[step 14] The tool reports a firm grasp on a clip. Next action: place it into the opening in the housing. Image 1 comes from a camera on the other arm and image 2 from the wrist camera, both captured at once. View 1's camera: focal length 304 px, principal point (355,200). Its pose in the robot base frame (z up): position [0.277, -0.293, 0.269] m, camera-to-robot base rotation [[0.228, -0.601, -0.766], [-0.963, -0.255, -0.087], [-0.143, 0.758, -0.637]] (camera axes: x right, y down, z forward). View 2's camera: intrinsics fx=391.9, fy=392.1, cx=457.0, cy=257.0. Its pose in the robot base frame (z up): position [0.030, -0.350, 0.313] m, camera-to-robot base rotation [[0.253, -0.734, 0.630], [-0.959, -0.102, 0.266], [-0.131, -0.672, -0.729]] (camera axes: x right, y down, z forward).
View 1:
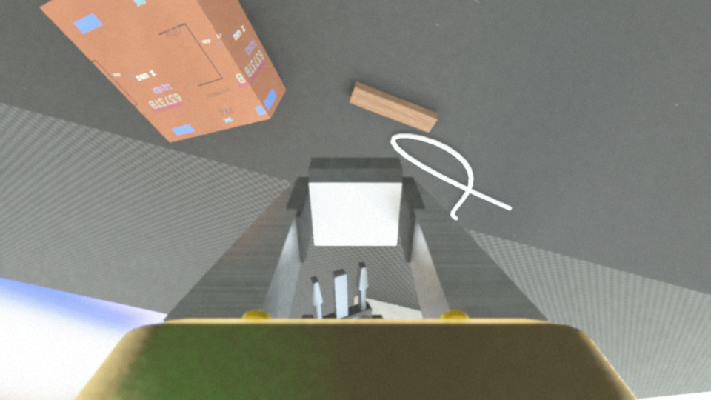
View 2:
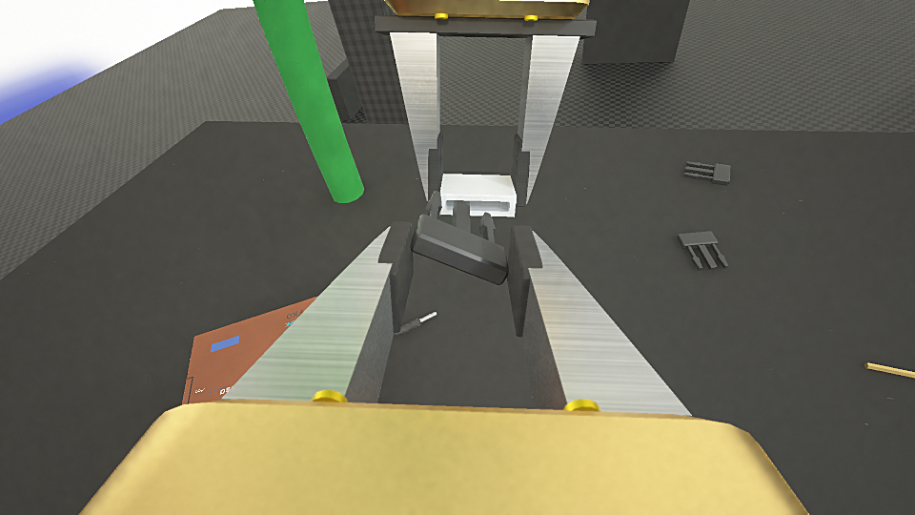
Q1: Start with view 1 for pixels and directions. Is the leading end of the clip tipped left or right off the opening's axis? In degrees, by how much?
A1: 0 degrees
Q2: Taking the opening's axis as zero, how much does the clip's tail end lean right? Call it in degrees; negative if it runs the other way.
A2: 0
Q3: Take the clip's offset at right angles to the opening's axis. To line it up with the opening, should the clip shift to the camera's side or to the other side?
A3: the other side
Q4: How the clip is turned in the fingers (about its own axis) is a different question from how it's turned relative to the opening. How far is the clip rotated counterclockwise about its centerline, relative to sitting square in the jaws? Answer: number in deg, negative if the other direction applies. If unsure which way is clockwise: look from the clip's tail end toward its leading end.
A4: -23
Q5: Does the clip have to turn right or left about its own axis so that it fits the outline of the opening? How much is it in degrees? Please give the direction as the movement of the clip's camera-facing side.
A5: Left, 23 degrees
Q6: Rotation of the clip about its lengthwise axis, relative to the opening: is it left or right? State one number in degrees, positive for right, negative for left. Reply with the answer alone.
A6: 23
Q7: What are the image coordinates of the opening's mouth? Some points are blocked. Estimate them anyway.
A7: (355,238)
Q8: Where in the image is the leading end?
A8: (338,272)
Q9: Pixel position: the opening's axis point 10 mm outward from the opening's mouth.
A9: (355,255)
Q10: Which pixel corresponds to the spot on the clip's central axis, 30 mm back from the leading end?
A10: (341,315)
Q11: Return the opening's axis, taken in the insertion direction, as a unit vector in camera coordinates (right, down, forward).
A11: [0.00, -0.85, -0.53]
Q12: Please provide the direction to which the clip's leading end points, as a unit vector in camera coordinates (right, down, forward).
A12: [-0.01, -0.85, -0.53]
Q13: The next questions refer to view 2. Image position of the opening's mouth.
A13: (477,205)
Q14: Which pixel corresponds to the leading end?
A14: (461,206)
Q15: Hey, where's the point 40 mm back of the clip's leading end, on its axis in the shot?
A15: (460,252)
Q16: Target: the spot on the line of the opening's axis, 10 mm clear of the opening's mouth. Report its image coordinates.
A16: (478,214)
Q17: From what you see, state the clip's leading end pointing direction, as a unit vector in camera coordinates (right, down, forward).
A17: [0.01, -0.49, 0.87]
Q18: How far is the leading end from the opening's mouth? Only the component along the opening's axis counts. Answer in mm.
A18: 15.2 mm
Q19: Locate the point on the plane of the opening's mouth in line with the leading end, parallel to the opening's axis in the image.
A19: (461,193)
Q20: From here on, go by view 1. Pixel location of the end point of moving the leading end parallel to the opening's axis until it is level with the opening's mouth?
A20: (337,246)
